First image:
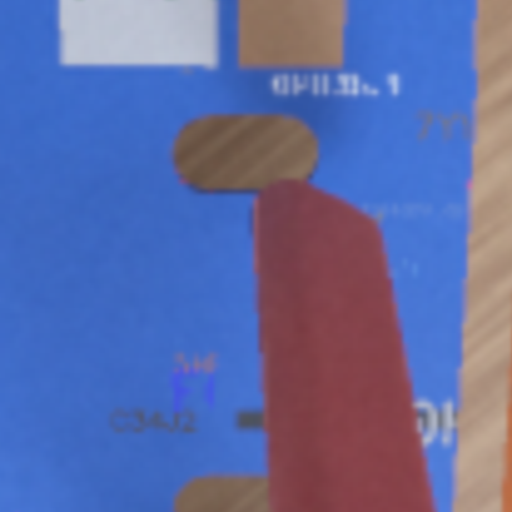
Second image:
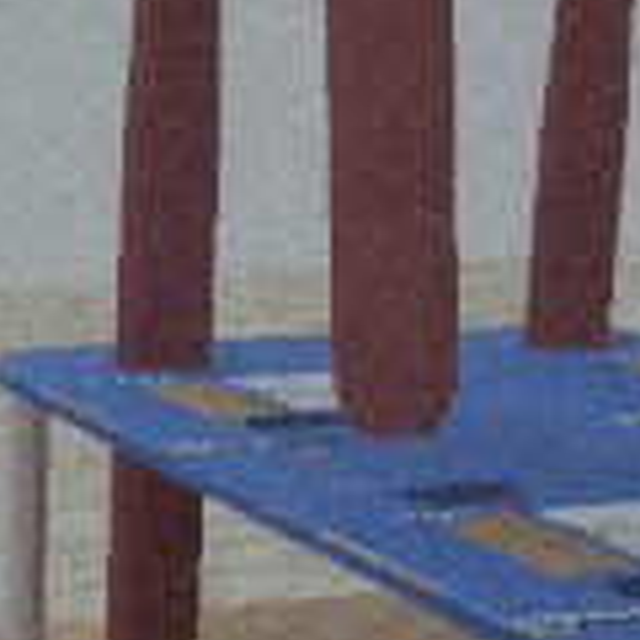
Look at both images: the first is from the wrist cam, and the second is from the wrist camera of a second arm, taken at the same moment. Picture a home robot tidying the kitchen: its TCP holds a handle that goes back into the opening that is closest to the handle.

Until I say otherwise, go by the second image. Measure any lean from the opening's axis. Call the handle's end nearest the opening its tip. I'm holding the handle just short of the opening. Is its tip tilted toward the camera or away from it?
Toward the camera.

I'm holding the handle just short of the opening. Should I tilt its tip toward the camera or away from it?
Away from the camera.

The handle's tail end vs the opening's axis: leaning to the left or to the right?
Left

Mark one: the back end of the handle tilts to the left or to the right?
left

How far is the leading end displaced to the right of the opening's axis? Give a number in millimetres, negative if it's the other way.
-6

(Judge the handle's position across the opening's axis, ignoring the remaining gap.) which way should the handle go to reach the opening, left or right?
right

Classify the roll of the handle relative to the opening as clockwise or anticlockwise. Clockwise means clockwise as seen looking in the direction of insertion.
Clockwise
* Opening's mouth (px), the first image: (245, 155)
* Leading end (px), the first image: (314, 207)
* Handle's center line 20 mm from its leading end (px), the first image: (328, 314)
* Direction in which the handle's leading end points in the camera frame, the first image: [0.00, -0.55, 0.83]
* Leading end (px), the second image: (396, 434)
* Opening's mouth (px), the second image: (464, 493)
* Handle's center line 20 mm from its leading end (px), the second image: (392, 199)
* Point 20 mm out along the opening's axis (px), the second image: (482, 263)
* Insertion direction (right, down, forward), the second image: [-0.04, 0.96, 0.28]
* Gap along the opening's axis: 5 mm
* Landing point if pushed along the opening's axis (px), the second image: (392, 489)
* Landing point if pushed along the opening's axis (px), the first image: (312, 193)

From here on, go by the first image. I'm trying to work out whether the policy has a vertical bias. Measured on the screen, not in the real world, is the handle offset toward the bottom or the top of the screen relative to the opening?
Bottom

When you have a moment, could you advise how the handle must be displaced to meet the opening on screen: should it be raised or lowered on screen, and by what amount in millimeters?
Raised, 3 mm
